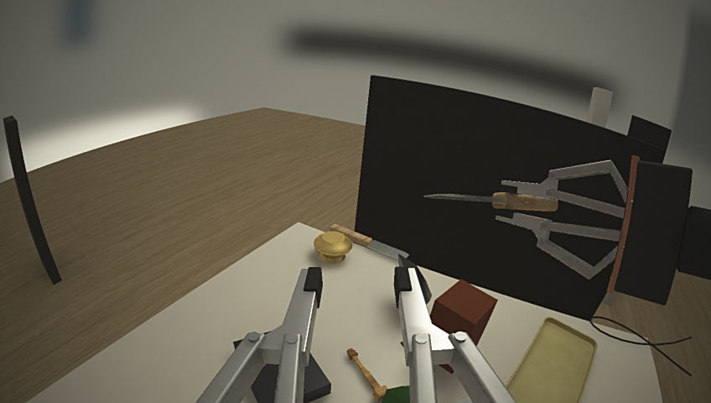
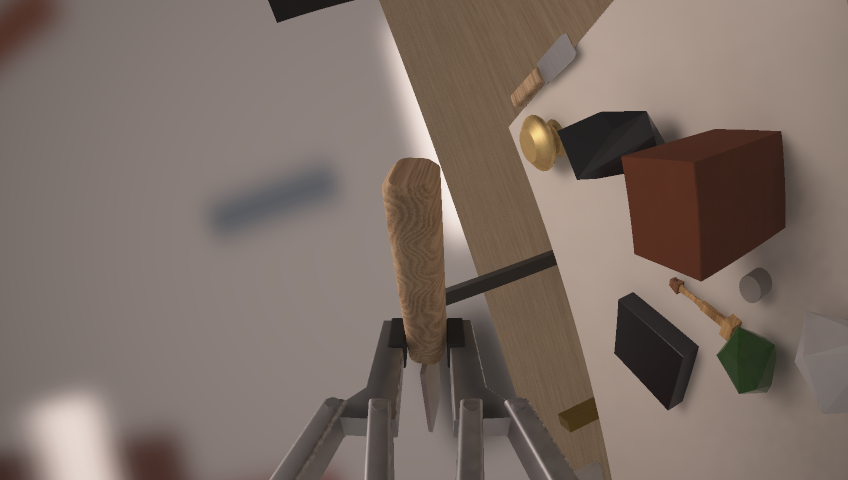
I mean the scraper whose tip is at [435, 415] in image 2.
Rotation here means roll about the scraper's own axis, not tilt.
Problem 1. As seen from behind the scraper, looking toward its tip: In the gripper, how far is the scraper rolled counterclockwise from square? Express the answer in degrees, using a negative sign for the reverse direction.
-11

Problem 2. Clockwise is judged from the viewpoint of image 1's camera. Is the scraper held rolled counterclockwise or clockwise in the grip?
Counterclockwise

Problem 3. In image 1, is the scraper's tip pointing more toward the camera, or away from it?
Toward
